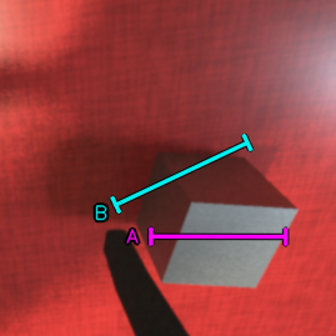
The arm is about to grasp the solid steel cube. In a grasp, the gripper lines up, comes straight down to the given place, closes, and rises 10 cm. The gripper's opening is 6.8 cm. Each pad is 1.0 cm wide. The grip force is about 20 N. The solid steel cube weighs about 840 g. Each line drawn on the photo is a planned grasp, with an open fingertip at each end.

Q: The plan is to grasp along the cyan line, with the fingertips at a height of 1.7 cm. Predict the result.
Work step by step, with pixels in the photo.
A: Open fingertips: [115, 204] and [247, 142]
Way in: clear.
The fingers overlap it by 3.1 cm from their tips.
They meet a corner or a slope.
That's too steep for friction to hold.
Answer: It slips out as the fingers close.
